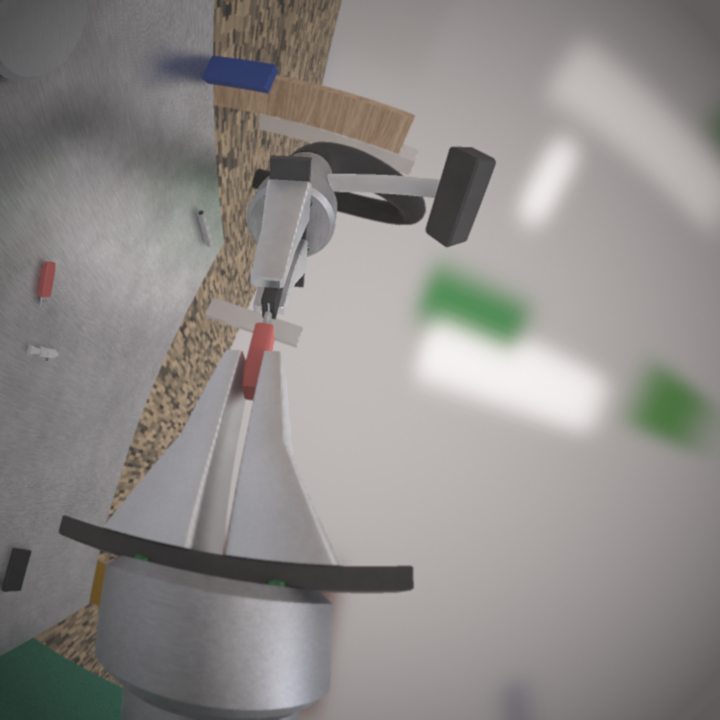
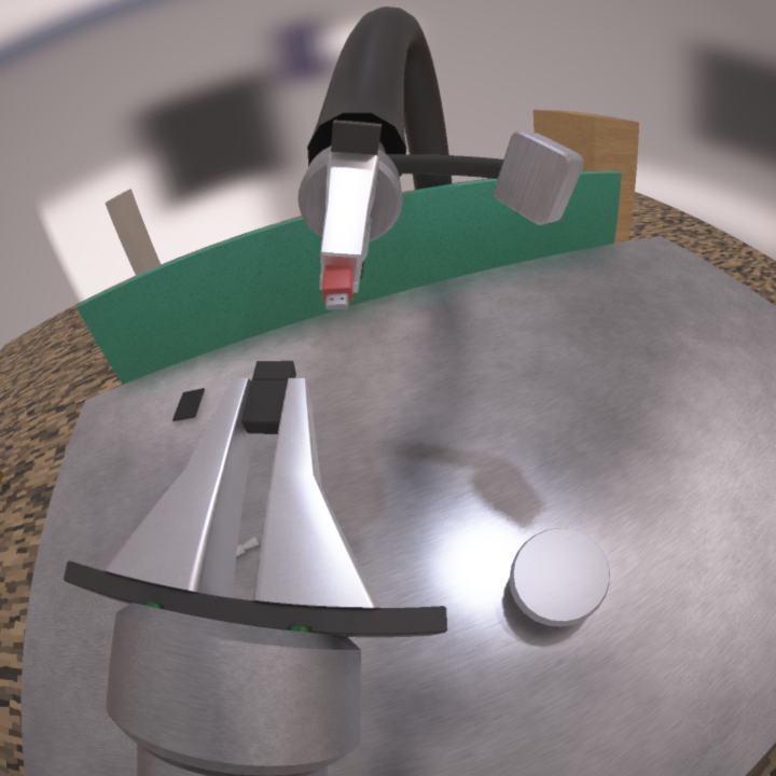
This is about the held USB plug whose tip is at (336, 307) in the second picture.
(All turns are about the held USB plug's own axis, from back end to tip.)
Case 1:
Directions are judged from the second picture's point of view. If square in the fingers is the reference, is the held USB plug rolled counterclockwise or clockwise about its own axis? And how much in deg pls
counterclockwise, 8 degrees
